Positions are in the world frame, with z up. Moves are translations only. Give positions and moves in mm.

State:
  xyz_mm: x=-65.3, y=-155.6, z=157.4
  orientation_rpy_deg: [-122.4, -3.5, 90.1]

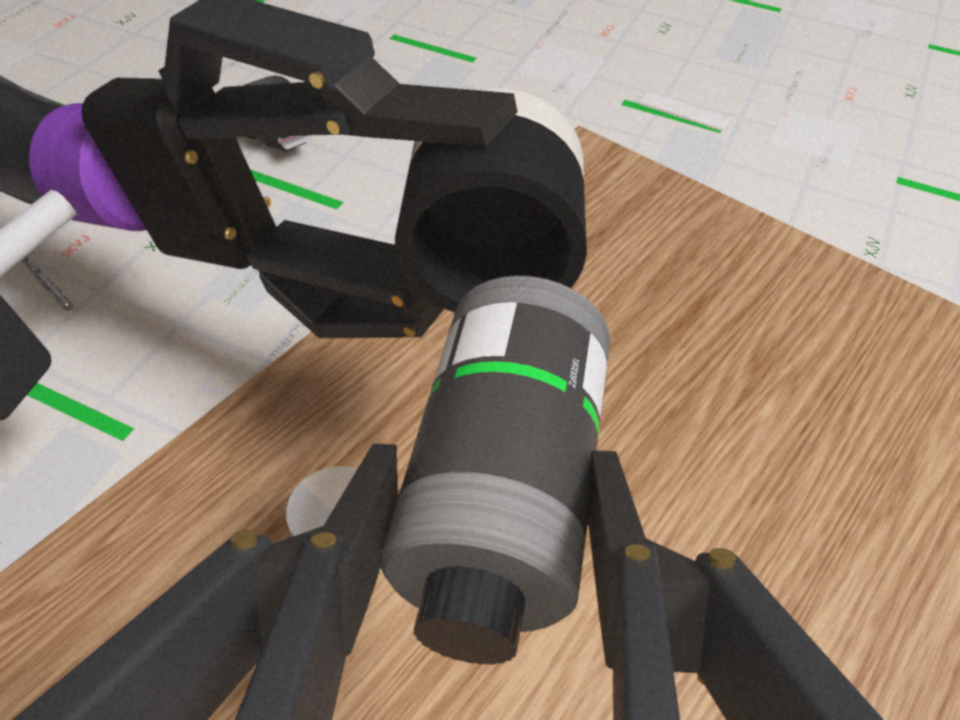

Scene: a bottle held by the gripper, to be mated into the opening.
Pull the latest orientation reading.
[-122.4, -3.5, 90.1]
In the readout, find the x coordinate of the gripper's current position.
-65.3
